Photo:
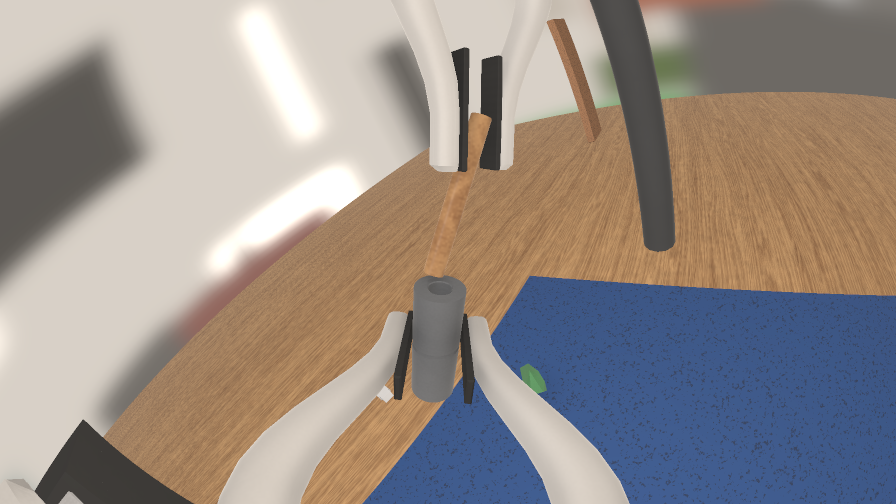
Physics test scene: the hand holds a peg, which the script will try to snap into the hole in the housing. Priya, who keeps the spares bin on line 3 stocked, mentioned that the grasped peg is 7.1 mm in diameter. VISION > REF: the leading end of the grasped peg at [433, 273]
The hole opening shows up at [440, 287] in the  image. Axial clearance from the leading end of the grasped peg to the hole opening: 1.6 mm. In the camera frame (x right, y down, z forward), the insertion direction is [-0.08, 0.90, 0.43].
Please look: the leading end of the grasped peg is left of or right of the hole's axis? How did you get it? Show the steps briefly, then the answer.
Leading end at [433, 273], hole at [440, 287]
Gap along the axis ≈ 1.6 mm
Pushed straight in, it lands at [433, 277]
Its miss has a component of 7.8 px left
Scale that way ≈ 3.01 px/mm
Offset = 7.8 / 3.01 = 2.6 mm
Answer: left
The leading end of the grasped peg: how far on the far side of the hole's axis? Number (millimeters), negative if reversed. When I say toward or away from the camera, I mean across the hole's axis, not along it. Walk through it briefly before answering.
Leading end at [433, 273], hole at [440, 287]
Gap along the axis ≈ 1.6 mm
Pushed straight in, it lands at [433, 277]
Its miss has a component of 10.0 px away from the camera
Scale that way ≈ 1.56 px/mm
Offset = 10.0 / 1.56 = 6.4 mm
Answer: 6.4
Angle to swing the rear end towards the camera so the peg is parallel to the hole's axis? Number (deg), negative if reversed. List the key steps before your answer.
If it were straight, the peg would be seen about 60° from end-on
It's seen about 75° from end-on
Its rear end leans 75 - 60 = 15° away from the camera, so its leading end points towards the camera
Answer: 15
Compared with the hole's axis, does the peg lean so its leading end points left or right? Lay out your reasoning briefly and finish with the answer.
Leading end at [433, 273]
50 mm back along its center line: [477, 129]
If it were straight, that would be at [444, 120]
The difference has a component of 34.7 px right
At about 3.28 px/mm, that's 34.7 / 3.28 = 10.6 mm
Its rear end leans asin(10.6 / 50) = 12° that way, so its leading end points left
Answer: left
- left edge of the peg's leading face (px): [423, 270]
